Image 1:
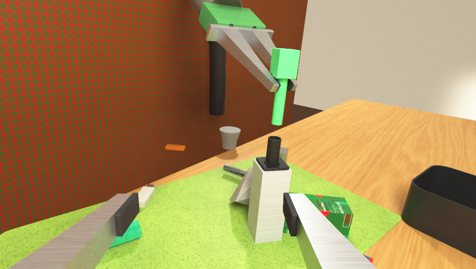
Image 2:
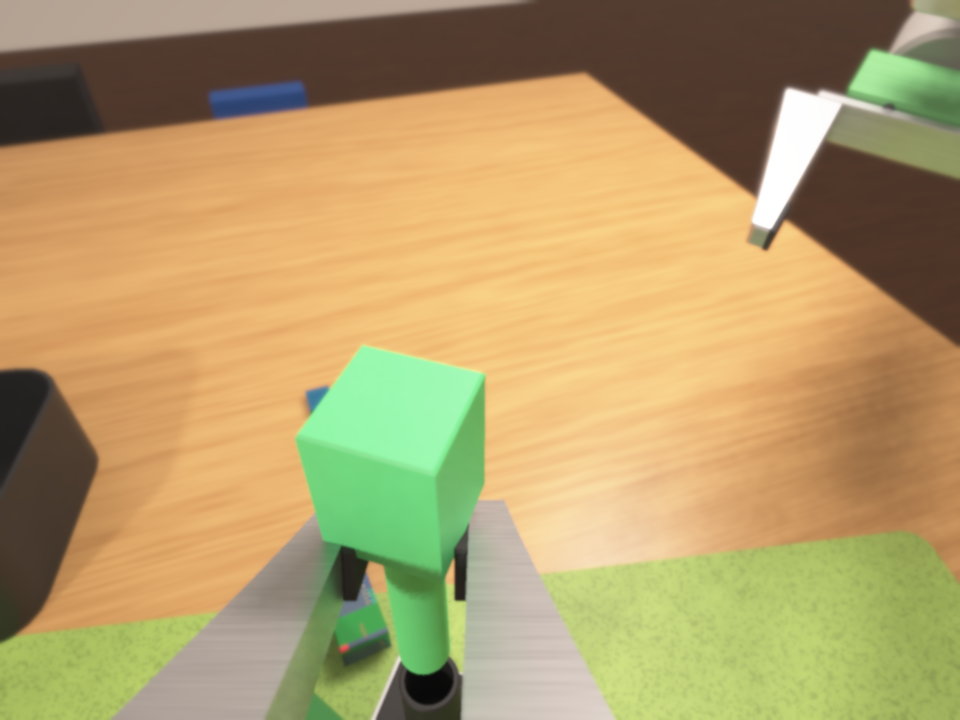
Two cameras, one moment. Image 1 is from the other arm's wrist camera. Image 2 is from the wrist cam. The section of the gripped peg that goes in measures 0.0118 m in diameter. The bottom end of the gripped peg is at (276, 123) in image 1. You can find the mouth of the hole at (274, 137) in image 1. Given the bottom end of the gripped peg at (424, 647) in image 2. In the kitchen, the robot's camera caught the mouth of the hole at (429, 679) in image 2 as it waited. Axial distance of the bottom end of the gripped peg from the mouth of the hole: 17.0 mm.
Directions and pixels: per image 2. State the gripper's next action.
It's lined up and straight, so slide it straight in.
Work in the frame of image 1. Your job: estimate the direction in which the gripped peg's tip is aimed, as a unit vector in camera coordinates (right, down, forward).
[-0.07, 0.94, 0.34]
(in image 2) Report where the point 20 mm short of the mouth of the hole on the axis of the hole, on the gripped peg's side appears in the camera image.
(424, 641)
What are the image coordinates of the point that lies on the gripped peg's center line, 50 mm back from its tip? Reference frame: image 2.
(409, 519)
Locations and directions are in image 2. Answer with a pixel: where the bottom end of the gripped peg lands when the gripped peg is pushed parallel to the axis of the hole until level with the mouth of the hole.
(428, 679)
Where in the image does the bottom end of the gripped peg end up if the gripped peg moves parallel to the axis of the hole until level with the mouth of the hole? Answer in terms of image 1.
(274, 137)
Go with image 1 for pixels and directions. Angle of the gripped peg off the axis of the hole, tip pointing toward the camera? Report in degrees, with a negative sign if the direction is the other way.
0
